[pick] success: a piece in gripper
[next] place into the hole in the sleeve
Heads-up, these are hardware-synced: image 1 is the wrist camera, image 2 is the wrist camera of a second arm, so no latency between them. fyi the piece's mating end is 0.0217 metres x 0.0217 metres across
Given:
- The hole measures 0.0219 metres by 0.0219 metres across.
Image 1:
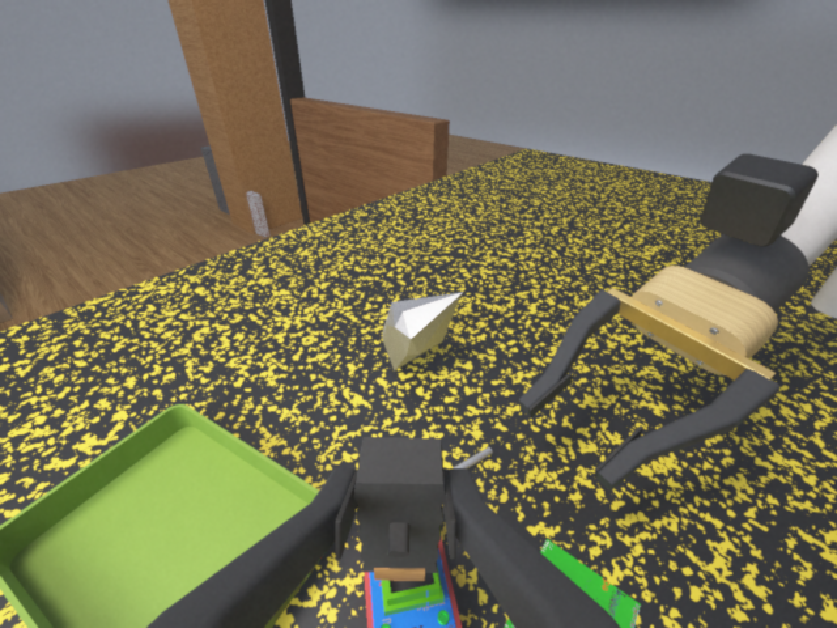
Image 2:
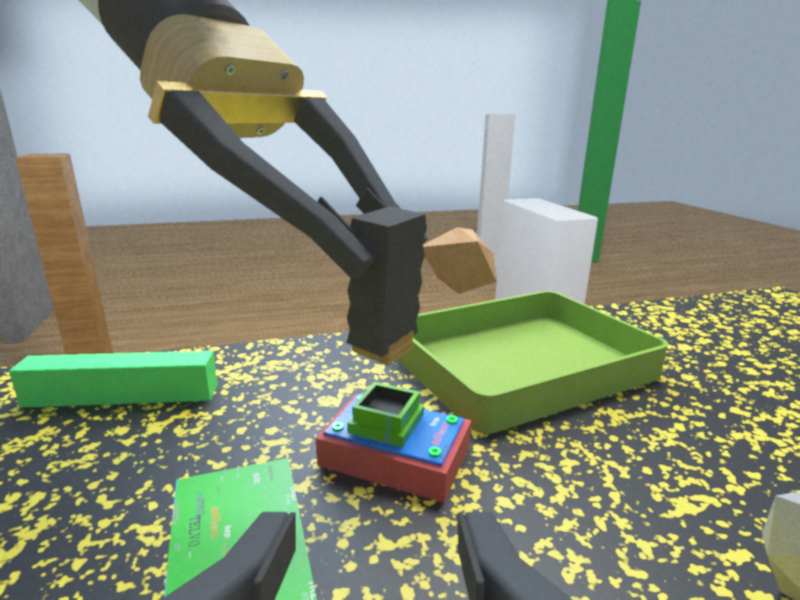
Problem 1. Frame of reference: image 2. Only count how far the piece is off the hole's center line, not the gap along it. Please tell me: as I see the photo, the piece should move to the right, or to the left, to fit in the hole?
To the right
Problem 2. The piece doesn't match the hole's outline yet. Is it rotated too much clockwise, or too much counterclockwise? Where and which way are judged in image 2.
It's rotated too much clockwise.
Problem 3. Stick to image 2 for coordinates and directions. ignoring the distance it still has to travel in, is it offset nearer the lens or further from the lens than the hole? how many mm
further from the lens, 6 mm
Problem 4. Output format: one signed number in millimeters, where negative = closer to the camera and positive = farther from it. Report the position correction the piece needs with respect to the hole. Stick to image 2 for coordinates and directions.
-6
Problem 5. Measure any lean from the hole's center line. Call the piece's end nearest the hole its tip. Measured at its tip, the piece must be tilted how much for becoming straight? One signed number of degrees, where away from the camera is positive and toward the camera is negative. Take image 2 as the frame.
-2.9°
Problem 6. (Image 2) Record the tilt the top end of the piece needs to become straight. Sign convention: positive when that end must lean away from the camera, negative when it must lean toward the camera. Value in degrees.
2.9°
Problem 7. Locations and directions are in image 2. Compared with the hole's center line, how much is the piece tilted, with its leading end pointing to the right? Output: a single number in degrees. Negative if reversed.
-2.7
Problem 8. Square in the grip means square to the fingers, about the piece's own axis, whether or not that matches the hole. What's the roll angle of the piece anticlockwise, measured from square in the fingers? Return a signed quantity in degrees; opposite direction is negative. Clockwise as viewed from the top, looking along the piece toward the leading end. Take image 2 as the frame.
+0.1
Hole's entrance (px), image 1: (409, 563)
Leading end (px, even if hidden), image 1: (400, 555)
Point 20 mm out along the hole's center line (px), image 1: (409, 546)
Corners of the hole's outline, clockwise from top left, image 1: (385, 545), (425, 537), (435, 583), (390, 593)
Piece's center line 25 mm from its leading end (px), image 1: (400, 525)
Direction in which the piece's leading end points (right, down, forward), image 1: [-0.03, 0.85, 0.53]
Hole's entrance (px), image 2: (386, 399)
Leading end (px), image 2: (382, 350)
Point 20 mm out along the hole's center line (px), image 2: (386, 364)
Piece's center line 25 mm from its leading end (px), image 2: (384, 305)
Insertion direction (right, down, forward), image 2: [-0.01, 0.93, 0.37]
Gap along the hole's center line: 24 mm
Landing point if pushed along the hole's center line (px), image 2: (382, 392)
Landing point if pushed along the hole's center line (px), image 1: (401, 576)
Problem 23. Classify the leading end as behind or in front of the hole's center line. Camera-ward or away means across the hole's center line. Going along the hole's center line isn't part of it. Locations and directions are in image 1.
In front
